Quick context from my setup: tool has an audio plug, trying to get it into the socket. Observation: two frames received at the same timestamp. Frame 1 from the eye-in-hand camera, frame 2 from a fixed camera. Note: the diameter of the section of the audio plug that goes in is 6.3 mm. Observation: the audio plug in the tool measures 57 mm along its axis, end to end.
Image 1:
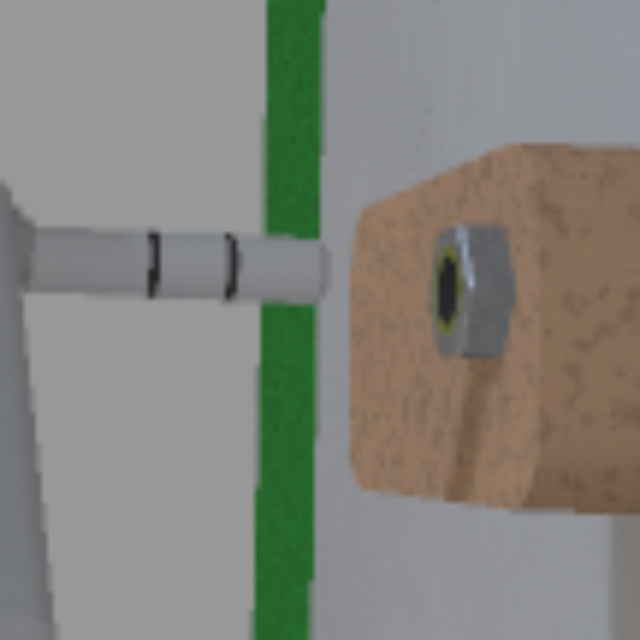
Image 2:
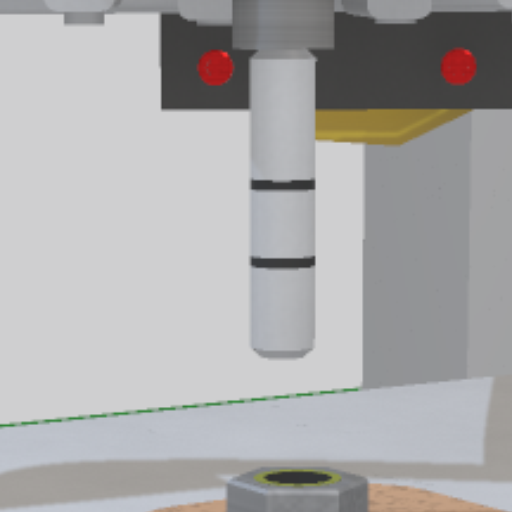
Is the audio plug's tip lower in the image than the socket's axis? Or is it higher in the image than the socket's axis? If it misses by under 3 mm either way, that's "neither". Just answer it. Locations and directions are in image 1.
neither

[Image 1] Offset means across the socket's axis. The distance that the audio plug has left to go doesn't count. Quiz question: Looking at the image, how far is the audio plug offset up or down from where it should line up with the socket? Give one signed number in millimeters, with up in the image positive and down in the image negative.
+1.3 mm

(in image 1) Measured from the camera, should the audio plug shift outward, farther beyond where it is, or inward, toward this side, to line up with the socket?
Outward

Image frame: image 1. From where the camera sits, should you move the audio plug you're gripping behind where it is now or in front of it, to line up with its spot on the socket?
Behind
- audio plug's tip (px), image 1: (324, 272)
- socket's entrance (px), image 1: (447, 290)
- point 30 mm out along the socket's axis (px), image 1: (141, 277)
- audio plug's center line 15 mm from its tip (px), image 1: (171, 265)
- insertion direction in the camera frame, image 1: [1.00, 0.04, 0.02]
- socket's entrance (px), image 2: (297, 478)
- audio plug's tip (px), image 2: (282, 356)
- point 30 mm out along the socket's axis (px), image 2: (298, 176)
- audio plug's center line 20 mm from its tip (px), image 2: (282, 152)
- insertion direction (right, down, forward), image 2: [0.01, 0.98, 0.20]
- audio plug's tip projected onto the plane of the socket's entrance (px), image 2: (282, 477)
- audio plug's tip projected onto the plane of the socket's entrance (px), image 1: (450, 277)

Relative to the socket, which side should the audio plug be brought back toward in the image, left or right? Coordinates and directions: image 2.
Right

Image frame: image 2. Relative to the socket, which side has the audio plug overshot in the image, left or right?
Left
